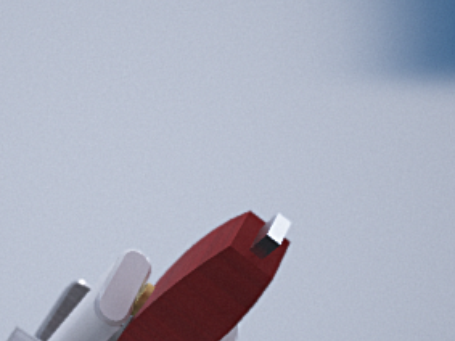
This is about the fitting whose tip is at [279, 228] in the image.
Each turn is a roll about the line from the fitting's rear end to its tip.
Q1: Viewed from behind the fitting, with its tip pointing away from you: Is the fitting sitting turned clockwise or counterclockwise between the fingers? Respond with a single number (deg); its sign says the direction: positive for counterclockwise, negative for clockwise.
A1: 6

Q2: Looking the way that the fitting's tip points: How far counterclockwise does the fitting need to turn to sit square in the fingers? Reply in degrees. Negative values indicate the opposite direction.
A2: -6

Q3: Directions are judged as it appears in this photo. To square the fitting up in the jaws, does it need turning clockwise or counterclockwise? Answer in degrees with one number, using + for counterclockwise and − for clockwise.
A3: 6
